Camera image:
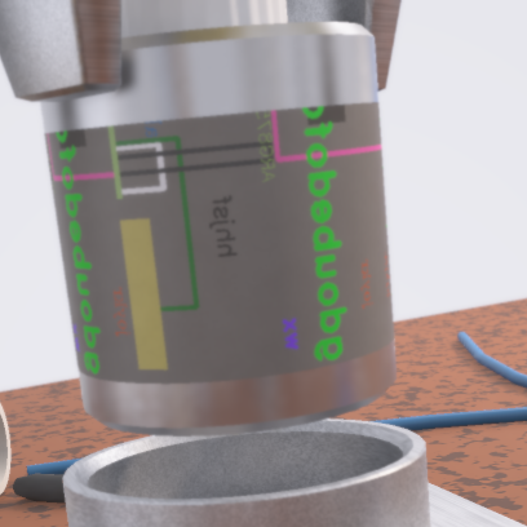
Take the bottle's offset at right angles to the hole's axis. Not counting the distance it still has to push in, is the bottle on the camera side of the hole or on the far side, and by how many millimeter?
On the camera side, 2.0 mm.

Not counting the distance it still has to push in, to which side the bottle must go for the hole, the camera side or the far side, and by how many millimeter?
To the far side, 2.0 mm.

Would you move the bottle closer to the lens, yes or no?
No

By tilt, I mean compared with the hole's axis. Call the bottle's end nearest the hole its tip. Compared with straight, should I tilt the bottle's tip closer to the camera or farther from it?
Closer to the camera.
